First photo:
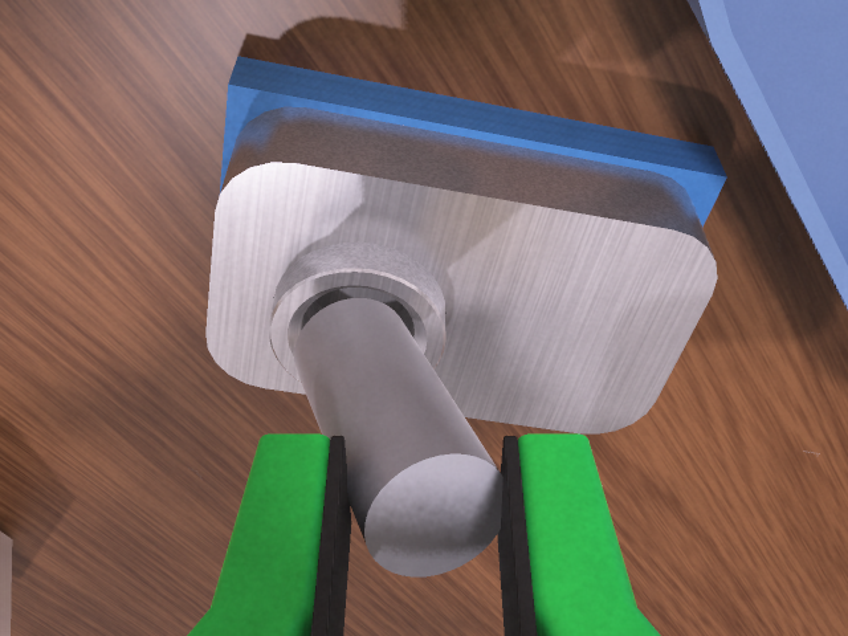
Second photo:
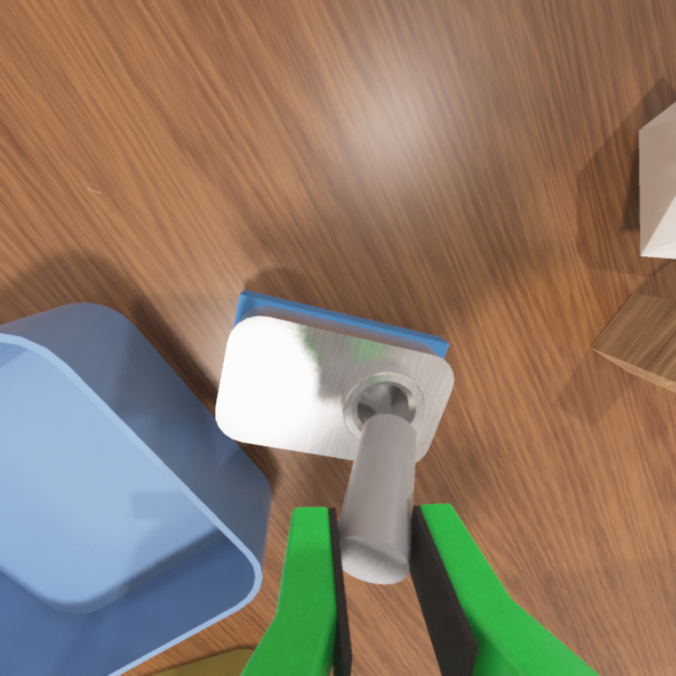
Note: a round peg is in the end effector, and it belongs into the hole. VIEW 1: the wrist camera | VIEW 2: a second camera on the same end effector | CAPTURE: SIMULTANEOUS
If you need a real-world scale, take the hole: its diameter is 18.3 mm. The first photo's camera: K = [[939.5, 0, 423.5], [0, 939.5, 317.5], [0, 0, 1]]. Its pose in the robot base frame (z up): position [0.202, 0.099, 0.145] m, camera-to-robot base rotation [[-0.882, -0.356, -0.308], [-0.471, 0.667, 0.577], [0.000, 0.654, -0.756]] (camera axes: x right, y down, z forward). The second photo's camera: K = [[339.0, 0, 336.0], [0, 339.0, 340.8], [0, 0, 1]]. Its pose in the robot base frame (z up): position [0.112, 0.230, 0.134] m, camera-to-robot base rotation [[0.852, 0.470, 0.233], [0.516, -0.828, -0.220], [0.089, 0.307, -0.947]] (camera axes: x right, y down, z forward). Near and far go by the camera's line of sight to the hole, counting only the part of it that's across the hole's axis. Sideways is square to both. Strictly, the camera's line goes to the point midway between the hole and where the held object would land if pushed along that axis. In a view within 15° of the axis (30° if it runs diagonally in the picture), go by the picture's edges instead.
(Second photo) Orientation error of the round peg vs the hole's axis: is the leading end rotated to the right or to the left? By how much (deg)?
right, 22°
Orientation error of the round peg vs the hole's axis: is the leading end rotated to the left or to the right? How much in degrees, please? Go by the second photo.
right, 22°
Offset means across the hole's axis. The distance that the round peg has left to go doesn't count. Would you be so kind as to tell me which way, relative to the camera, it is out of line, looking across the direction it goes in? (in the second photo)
Away from the camera
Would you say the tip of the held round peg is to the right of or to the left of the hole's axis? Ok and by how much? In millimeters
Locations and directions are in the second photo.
left, 2 mm
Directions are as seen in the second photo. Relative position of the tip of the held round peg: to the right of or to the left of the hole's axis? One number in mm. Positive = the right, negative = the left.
-2
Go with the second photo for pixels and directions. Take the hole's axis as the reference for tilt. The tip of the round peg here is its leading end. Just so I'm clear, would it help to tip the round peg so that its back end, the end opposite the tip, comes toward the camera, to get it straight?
Yes
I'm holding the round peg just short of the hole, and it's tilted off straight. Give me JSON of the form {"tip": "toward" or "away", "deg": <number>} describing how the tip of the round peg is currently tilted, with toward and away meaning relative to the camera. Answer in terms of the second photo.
{"tip": "toward", "deg": 3}
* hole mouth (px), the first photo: x=357, y=339
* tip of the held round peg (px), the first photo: x=351, y=350
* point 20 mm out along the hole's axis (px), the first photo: x=349, y=433
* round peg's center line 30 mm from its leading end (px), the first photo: x=412, y=467
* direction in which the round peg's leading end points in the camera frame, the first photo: [-0.31, -0.45, 0.83]
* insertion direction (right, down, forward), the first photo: [0.00, -0.65, 0.76]
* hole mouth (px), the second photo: x=384, y=411
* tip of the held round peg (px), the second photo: x=388, y=435
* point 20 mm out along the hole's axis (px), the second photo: x=400, y=446
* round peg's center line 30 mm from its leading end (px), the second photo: x=375, y=520
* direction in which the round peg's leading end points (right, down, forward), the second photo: [0.24, -0.47, 0.85]
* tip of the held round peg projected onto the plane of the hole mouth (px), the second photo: x=383, y=422
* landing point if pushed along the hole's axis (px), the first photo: x=354, y=318
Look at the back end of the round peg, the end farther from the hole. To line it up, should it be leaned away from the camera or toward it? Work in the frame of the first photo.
Away
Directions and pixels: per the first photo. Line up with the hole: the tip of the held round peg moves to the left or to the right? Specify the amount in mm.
right, 1 mm
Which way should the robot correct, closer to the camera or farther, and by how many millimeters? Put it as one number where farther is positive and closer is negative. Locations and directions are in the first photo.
+5 mm
